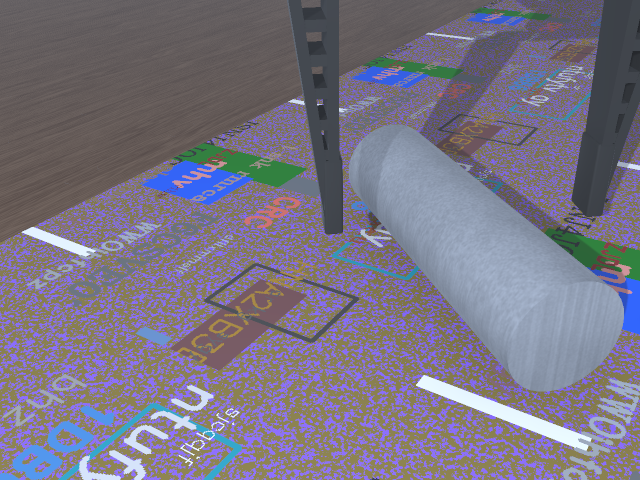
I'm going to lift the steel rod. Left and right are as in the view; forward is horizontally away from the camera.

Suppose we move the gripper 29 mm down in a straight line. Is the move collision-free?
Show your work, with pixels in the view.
Path of the gripper's tip: [460, 216] to [455, 287]
Height above the table: 23 mm to -6 mm
After 23 mm, a finger hits the table at [324, 273].
Answer: No.
